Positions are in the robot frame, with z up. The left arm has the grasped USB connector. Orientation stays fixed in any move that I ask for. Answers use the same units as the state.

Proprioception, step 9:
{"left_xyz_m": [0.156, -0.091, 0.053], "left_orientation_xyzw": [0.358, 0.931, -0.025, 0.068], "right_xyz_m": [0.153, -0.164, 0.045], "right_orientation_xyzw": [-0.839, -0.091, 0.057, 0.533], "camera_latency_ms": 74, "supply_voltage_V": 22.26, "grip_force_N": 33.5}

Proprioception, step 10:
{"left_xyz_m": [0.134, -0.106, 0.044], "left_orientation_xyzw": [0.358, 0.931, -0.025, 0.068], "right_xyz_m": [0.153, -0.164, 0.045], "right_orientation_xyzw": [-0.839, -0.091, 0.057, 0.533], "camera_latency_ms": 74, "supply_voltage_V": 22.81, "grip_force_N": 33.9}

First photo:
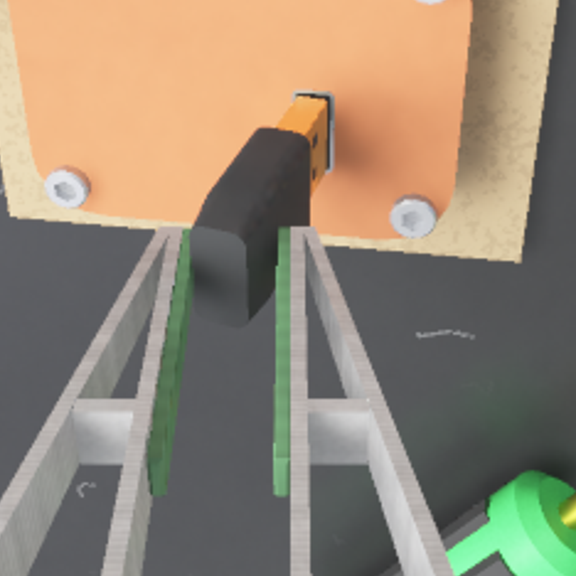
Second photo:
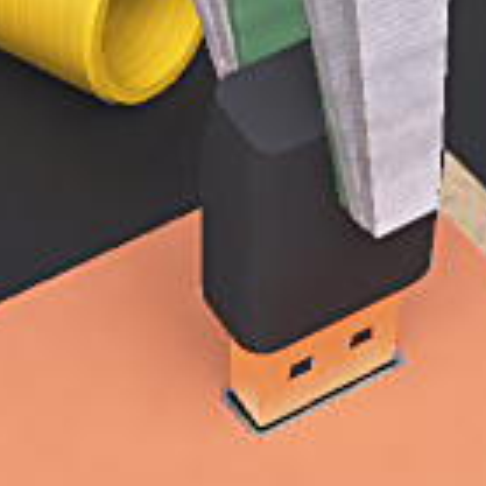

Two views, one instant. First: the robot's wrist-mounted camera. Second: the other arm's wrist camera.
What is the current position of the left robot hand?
[0.134, -0.106, 0.044]
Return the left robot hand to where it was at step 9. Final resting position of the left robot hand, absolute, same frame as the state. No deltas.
[0.156, -0.091, 0.053]
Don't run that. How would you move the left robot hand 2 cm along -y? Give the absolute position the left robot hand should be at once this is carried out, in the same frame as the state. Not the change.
[0.134, -0.126, 0.044]
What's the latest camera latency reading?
74 ms
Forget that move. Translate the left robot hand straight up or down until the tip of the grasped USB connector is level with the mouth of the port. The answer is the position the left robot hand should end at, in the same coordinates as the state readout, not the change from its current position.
[0.134, -0.106, 0.043]
